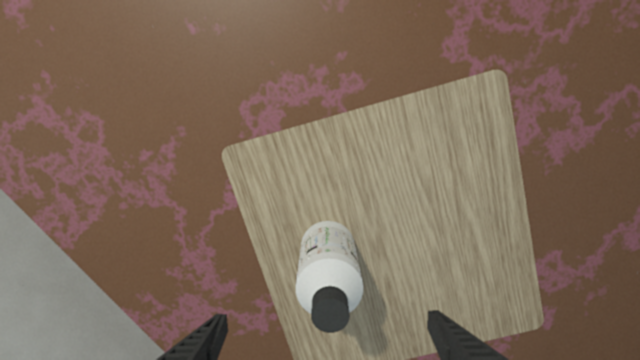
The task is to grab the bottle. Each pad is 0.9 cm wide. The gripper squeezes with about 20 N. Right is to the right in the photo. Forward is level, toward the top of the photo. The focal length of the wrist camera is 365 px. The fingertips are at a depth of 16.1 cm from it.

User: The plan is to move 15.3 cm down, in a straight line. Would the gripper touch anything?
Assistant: No.

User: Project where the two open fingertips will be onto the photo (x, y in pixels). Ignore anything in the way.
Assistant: [273, 208] and [376, 206]

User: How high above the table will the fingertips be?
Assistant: 5.3 cm

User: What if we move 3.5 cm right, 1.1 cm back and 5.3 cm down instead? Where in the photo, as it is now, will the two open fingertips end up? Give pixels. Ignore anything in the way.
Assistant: [309, 281] and [459, 279]

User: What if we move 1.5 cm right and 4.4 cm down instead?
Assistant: [273, 272] and [431, 270]
